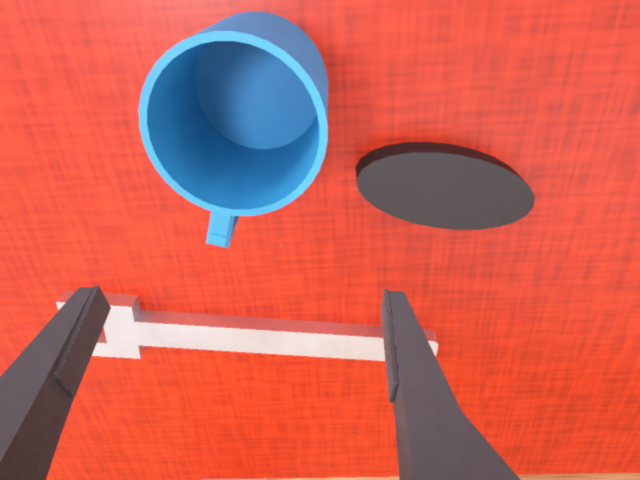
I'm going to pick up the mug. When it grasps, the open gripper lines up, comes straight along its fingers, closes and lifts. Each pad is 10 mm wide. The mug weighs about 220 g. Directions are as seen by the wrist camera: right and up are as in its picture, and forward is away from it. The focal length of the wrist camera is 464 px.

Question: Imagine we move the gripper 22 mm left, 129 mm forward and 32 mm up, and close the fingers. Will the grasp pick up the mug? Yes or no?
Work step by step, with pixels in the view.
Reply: Open fingertips: (174, 209) and (309, 210)
Their height above the table: 59 mm
Way in: clear.
The fingers overlap it by 18 mm from their tips.
Width at the pads: 13 mm
Once gripped, the pads press on it head-on.
Weight: about 220 g
Center of mass: (248, 114)
The pads can hold that.
Answer: Yes
